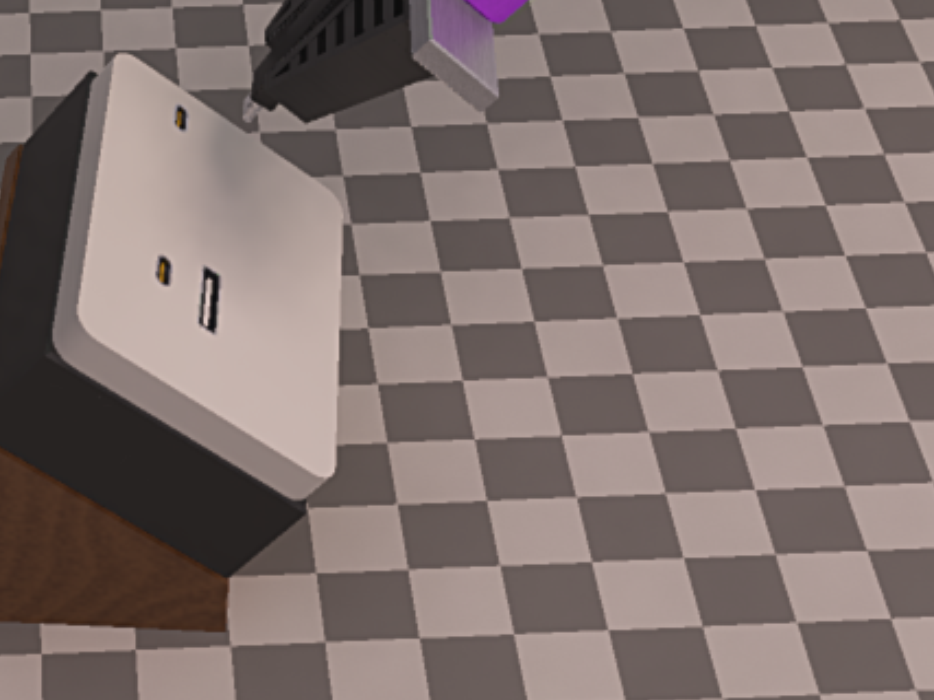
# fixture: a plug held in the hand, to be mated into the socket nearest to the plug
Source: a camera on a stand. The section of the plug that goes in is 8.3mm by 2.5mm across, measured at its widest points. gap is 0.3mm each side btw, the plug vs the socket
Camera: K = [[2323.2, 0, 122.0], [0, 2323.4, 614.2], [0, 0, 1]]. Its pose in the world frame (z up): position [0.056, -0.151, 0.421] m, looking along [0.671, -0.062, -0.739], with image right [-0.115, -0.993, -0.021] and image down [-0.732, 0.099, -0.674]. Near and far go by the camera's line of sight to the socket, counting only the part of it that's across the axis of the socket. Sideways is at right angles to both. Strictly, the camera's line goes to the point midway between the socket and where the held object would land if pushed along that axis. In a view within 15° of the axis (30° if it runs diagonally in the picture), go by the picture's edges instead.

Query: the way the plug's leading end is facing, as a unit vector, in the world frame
[0.15, 0.51, -0.85]
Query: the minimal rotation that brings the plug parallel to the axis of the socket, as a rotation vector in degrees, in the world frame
[6, 1, 1]
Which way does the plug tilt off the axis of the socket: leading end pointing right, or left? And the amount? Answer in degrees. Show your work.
Leading end at [246, 111]
30 mm back along its center line: [316, 27]
If it were straight, that would be at [326, 30]
The difference has a component of 9.7 px left
At about 4.26 px/mm, that's 9.7 / 4.26 = 2.3 mm
Its back end leans asin(2.3 / 30) = 4° that way, so its leading end points right
Final answer: 4° right
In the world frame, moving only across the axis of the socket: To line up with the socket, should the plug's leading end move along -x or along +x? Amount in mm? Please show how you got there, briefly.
Move right ≈ -10.4 mm, along [-0.51, -0.65, -0.57]
Move farther from the camera ≈ -5.1 mm, along [0.85, -0.47, -0.23]
x: -10.4 × -0.51 + -5.1 × 0.85 = 1.0 mm
Final answer: 1.0 mm +x
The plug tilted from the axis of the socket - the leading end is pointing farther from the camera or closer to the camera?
Farther
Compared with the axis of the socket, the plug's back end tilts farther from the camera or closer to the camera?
Closer
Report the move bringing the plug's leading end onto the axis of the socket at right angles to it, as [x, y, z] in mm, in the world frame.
[0.9, 9.1, 7.1]
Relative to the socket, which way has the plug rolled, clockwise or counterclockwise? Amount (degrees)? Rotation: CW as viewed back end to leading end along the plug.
Can't tell exactly from this view: somewhere between 9° clockwise and 21° counterclockwise. A closer look or another angle would help.
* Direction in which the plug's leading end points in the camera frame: [-0.51, 0.51, 0.69]
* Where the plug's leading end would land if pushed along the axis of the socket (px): [218, 140]
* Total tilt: 6°
